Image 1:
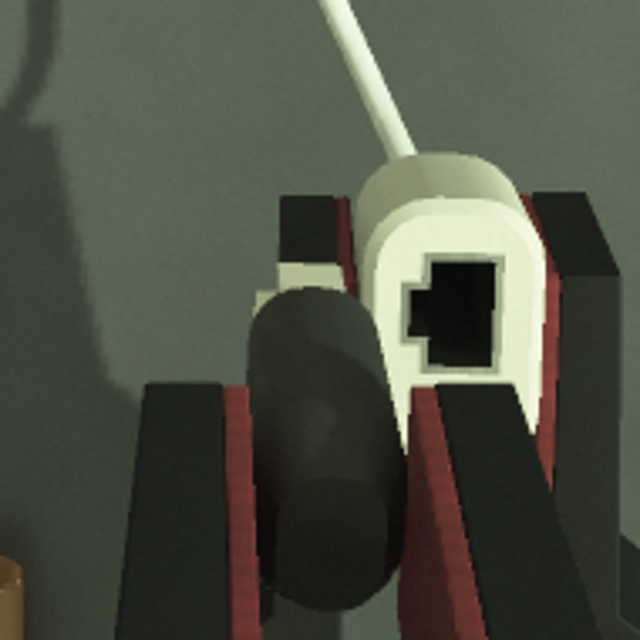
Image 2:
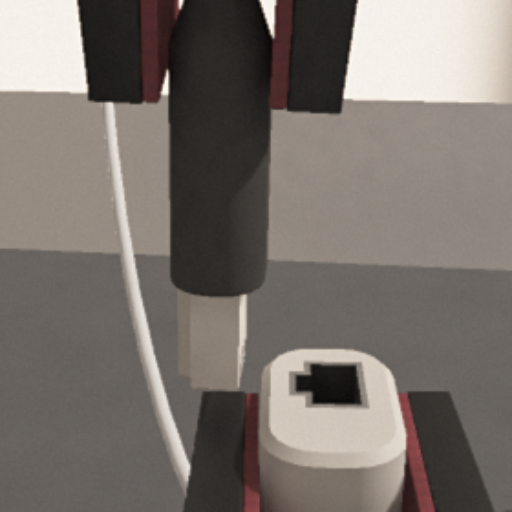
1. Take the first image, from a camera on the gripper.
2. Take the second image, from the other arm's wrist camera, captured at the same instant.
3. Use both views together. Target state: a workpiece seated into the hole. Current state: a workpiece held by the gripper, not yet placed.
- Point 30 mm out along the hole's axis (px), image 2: (342, 182)
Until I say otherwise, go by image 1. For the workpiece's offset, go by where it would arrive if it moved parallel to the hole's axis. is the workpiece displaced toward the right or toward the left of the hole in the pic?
toward the left
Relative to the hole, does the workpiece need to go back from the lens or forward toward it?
Back from the lens, 3.4 mm.
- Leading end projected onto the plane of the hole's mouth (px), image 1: (305, 309)
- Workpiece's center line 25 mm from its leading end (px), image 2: (220, 205)
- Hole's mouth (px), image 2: (334, 384)
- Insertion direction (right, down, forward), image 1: [0.06, -0.22, 0.97]
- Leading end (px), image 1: (306, 314)
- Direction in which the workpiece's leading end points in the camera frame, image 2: [-0.02, 0.93, 0.36]
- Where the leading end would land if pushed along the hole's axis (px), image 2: (219, 381)
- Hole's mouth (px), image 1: (461, 314)
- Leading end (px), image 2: (218, 371)
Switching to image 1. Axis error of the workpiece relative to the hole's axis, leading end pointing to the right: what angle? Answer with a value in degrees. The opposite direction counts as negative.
-1
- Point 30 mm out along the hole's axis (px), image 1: (496, 426)
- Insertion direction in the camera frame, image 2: [0.00, 0.93, 0.36]
